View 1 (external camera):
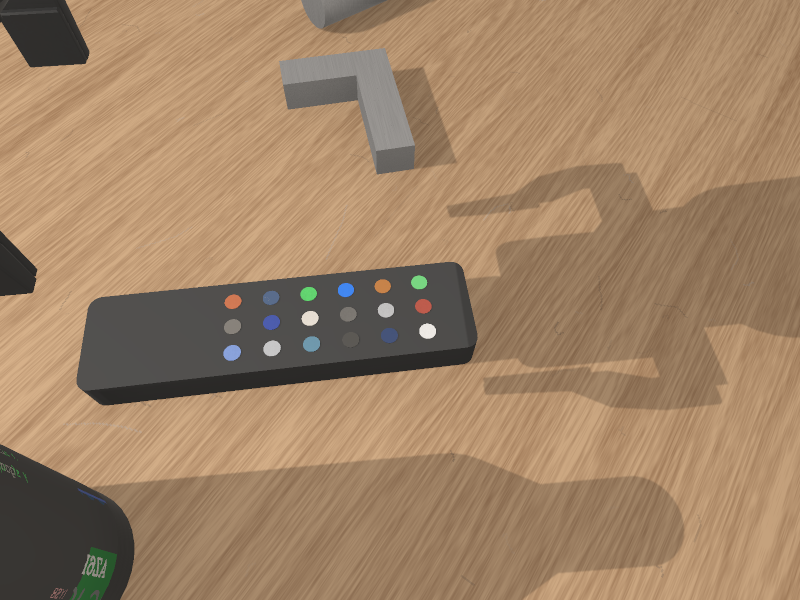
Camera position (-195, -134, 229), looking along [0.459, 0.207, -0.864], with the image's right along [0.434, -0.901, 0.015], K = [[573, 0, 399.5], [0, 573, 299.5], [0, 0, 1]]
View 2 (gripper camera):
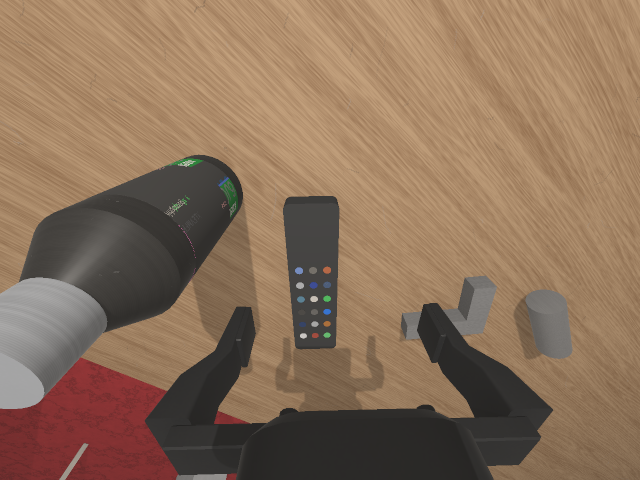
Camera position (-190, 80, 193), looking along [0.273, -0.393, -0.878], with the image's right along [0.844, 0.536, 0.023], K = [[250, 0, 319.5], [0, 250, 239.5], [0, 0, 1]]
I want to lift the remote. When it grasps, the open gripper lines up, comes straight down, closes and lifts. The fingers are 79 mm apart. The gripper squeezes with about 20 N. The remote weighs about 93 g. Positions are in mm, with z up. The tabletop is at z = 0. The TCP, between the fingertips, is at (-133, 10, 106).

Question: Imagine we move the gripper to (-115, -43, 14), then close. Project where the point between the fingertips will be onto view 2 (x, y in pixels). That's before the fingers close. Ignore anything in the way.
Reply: (313, 285)

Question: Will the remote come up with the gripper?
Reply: Yes.
